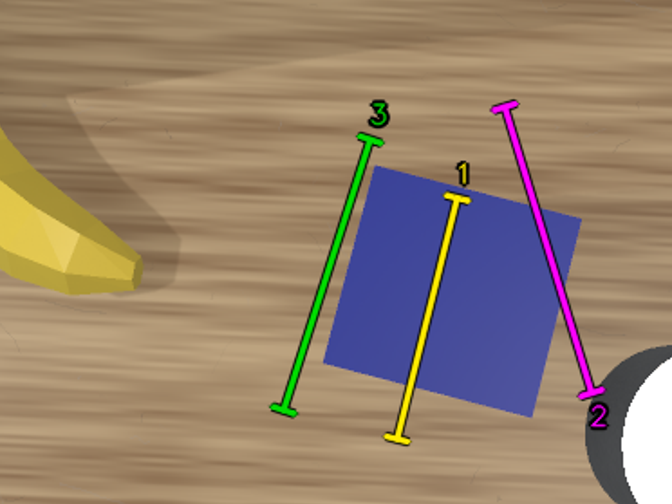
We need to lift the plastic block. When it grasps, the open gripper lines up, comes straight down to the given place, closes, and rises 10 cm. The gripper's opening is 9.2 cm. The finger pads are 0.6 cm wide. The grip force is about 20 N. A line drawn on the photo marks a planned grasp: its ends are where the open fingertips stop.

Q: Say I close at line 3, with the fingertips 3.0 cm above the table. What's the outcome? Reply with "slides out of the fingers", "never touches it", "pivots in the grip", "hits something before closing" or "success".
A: slides out of the fingers
